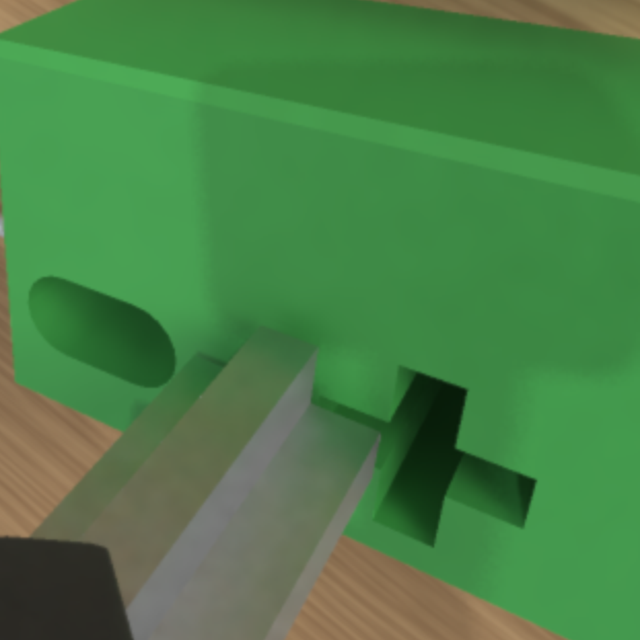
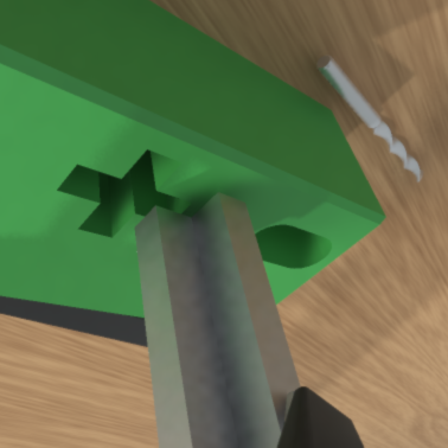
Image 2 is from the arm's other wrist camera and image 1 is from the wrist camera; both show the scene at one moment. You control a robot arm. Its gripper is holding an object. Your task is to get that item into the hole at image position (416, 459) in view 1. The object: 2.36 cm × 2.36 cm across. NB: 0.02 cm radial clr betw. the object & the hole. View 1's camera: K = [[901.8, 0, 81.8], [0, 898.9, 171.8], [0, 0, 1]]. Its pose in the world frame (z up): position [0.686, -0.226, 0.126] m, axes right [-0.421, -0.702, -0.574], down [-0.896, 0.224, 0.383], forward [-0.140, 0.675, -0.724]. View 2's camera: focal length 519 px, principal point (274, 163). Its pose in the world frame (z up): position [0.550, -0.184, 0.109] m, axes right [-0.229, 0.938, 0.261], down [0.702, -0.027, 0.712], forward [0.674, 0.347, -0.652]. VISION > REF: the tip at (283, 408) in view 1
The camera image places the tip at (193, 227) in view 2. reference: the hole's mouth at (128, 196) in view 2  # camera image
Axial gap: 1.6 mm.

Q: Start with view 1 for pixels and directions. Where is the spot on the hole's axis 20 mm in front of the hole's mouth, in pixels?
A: (354, 584)
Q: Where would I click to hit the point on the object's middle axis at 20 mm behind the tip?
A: (204, 517)
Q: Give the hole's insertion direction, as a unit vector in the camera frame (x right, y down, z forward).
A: [0.57, -0.38, 0.72]
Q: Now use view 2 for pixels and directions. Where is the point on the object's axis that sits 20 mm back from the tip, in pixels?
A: (212, 315)
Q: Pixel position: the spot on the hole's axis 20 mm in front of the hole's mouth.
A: (138, 290)
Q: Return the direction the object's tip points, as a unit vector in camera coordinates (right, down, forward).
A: [-0.27, -0.71, 0.65]
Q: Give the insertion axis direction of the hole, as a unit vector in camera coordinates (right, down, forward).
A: [-0.26, -0.71, 0.65]
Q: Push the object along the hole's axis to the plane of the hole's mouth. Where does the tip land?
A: (192, 221)
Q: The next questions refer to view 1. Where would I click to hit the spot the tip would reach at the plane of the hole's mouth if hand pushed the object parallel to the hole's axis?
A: (289, 400)
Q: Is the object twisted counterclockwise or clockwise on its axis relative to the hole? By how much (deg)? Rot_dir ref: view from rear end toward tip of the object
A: 1° clockwise
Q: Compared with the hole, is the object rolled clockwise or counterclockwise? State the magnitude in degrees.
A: 1° clockwise
